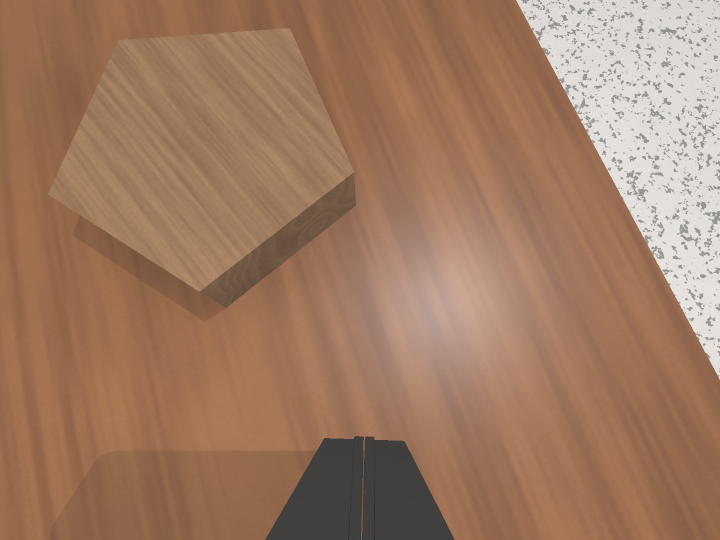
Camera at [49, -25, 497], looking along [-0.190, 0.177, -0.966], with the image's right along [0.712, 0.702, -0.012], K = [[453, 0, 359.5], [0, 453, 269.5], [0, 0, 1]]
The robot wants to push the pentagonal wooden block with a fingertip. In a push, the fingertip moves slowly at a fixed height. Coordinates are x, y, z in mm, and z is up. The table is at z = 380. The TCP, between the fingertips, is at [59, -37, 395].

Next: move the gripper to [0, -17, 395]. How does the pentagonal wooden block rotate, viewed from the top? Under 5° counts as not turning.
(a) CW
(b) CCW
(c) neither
c

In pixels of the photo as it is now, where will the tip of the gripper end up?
[243, 218]

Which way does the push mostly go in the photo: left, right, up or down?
up

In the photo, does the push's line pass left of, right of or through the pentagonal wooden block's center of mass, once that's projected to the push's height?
Through it
